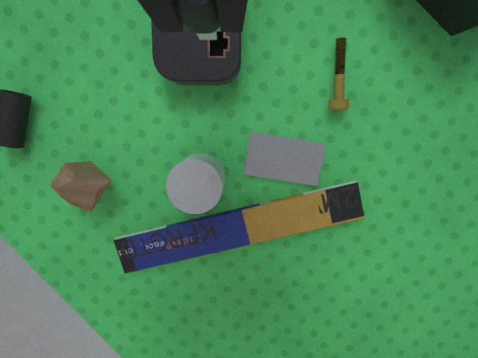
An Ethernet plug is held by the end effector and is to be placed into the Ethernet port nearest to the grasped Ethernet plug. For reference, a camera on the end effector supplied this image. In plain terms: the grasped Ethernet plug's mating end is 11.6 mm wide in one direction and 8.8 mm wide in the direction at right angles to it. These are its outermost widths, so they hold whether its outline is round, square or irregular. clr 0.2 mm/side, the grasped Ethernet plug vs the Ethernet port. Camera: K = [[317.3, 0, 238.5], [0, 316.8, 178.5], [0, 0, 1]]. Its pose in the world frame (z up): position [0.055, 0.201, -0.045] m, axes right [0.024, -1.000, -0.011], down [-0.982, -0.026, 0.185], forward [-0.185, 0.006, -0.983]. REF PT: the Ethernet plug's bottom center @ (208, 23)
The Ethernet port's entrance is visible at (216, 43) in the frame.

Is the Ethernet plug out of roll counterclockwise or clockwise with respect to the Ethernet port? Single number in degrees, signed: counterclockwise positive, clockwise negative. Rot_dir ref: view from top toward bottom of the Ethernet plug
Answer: 0
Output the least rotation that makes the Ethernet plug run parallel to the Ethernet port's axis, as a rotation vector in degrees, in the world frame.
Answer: [0, 0, 0]
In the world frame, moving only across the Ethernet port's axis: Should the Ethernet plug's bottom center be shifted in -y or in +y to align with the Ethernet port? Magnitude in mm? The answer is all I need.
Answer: 0 mm
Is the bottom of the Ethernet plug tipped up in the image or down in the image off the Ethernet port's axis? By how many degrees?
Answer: 0 degrees
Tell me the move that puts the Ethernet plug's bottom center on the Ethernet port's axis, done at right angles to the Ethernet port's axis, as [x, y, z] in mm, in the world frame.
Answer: [1.9, 0.1, 0.0]
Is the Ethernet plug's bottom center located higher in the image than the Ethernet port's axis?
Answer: no
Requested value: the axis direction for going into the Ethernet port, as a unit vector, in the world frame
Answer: [0.00, 0.00, -1.00]
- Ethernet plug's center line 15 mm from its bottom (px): (203, 10)
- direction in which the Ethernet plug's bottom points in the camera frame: [0.01, -0.18, 0.98]
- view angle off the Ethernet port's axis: 13 degrees
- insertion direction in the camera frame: [0.01, -0.18, 0.98]
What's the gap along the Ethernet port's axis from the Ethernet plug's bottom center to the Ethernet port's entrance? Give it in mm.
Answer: Hard to tell from nearly end-on: about 33 to 52 mm. A look from the side would help.
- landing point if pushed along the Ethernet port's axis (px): (216, 47)
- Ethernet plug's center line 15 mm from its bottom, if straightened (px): (203, 10)
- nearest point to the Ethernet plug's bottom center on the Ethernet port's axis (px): (207, 18)
